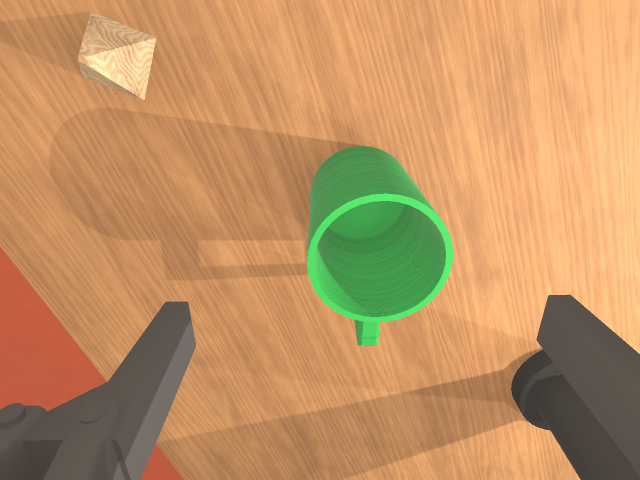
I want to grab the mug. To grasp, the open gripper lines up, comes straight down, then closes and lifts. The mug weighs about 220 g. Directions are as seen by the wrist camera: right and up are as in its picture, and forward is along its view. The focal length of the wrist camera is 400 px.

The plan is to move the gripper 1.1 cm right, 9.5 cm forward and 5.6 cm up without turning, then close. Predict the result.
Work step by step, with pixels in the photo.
Open fingertips: [271, 177] and [461, 174]
Their height above the table: 7.4 cm
Way in: clear.
The fingers overlap it by 2.8 cm from their tips.
They only catch its edge, so the first finger pushes it aside.
Answer: A finger catches its edge, and pushes it aside.
